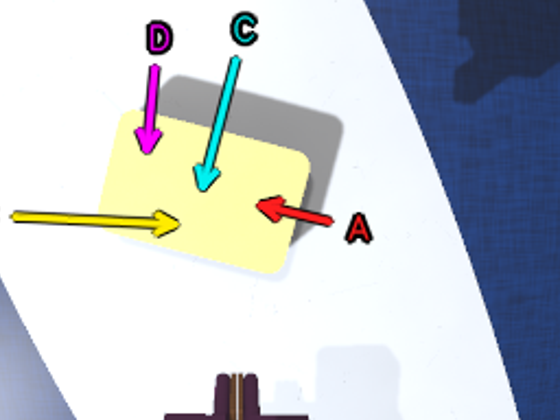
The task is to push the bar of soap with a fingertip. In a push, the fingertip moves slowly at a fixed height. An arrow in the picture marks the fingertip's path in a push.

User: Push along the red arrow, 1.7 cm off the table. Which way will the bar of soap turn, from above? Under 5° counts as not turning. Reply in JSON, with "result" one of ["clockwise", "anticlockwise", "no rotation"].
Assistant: {"result": "no rotation"}
